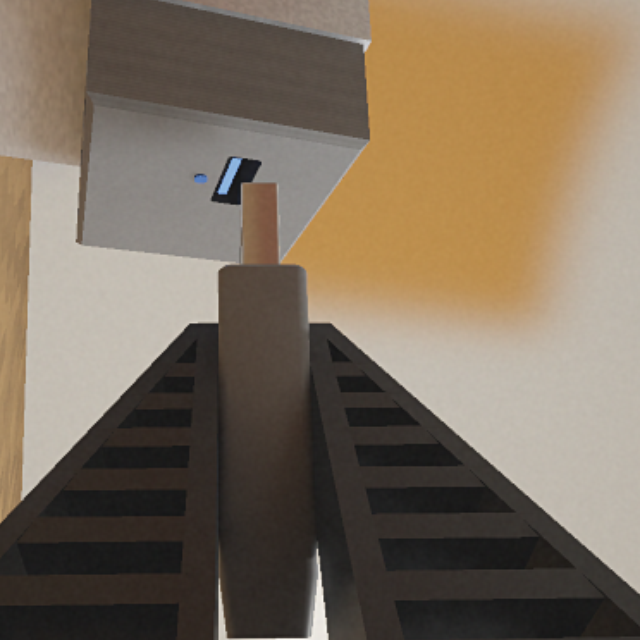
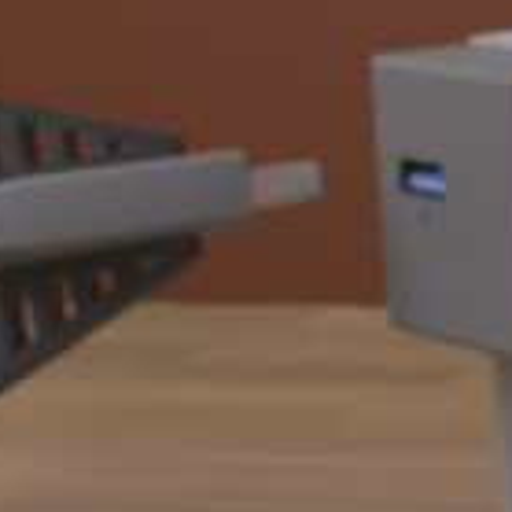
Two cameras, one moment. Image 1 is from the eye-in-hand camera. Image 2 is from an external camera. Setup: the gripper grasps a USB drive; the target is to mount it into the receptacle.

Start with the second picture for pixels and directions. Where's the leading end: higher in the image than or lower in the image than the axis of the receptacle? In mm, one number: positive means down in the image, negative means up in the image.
-1.6
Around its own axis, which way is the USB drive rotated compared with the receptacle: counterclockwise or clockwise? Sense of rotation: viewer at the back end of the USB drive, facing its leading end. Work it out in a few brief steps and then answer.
Across its leading end, its midline runs from (299,167) to (304,199)
Matched to the receptacle, that would run from (300,167) to (302,199)
So it's rolled about 14° counterclockwise
Final answer: Counterclockwise
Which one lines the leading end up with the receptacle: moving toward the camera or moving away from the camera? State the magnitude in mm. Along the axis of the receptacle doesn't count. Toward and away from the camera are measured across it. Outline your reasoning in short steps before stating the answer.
The second picture: leading end at (301,183), receptacle at (421,178)
The first picture: leading end at (257,207), receptacle at (234,182)
Let g be the gap along the axis, d the offset away from the second picture's camera, and s the offset downward in the second picture
s ≈ -1.6 mm
In the second picture it looks 16.8 mm out along the axis: 0.88 g + 0.48 d = 16.8
In the first picture it looks 3.1 mm out along the axis: 0.84 g - 0.53 d - 0.06 s = 3.1
Solving: g = 11.9 mm, d = 13.2 mm
Final answer: Toward, 13.2 mm
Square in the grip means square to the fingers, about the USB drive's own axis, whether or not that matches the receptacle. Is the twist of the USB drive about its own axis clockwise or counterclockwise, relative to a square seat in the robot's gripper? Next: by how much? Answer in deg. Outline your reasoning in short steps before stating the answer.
Across its leading end, its midline runs from (299,167) to (304,199)
Square in the fingers, that would run from (299,167) to (304,199)
So it's rolled about 0°
Final answer: 0°
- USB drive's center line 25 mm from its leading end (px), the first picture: (261,393)
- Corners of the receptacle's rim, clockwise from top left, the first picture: (228,155), (262,161), (240,205), (209,201)
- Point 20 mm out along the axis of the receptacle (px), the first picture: (236,304)
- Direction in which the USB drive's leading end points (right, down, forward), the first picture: [-0.01, -0.97, 0.25]
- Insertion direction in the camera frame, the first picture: [-0.01, -0.97, 0.25]
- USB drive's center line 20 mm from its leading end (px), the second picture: (174,200)
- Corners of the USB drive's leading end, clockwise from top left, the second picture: (281,174), (317,161), (323,192), (286,205)
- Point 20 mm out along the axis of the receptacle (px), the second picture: (294,195)
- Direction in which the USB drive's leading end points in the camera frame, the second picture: [0.90, -0.09, 0.42]
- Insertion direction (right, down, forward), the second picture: [0.90, -0.09, 0.42]
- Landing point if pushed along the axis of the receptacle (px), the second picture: (376,173)
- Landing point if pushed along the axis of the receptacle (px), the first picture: (256,127)
